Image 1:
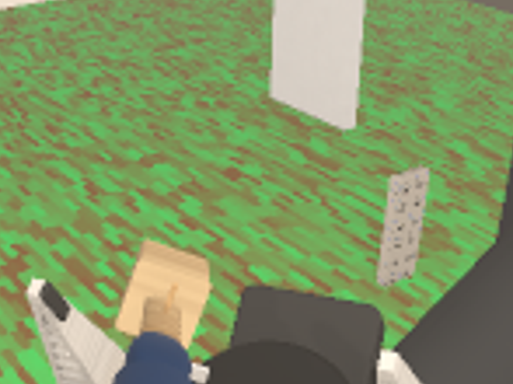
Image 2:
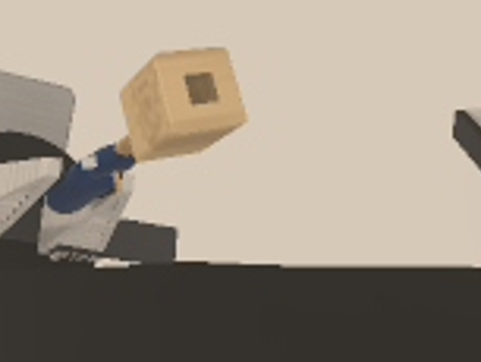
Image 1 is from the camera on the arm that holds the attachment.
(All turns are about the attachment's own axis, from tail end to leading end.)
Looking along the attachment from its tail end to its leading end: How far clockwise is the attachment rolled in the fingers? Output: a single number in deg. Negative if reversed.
+20
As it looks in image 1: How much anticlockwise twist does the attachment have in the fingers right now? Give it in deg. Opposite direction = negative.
-20
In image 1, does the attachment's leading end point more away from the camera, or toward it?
Away
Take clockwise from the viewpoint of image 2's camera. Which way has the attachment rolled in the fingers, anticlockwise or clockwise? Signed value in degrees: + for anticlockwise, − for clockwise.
+20
